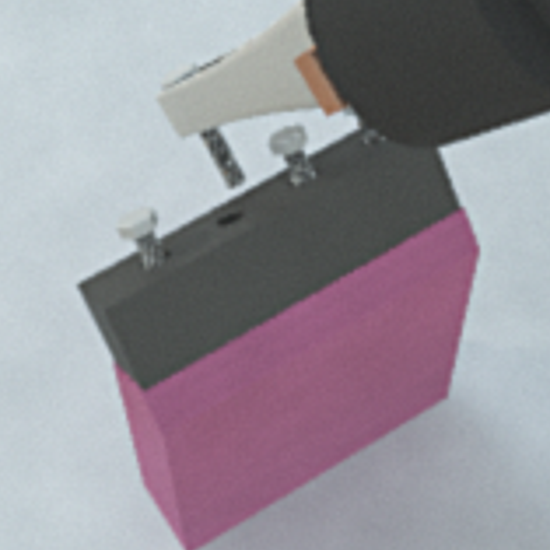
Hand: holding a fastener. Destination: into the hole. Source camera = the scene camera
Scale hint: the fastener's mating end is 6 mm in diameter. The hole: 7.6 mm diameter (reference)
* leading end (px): [237, 184]
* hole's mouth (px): [230, 217]
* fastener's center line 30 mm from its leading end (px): [185, 85]
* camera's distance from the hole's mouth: 43.8 cm
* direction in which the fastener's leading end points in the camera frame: [0.44, 0.83, 0.35]
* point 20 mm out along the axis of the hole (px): [199, 150]
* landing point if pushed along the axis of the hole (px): [240, 192]
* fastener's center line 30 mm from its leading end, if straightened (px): [192, 84]
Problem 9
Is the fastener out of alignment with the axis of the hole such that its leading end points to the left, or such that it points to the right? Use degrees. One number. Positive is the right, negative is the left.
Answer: 4
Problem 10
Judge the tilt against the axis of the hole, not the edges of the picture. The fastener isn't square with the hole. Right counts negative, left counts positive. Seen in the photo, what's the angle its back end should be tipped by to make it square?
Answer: -4°
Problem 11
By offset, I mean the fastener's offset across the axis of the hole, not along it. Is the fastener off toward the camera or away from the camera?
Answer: away from the camera
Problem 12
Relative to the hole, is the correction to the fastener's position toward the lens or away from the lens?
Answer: Toward the lens
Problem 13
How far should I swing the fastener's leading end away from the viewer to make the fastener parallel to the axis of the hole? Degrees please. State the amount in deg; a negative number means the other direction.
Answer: 3
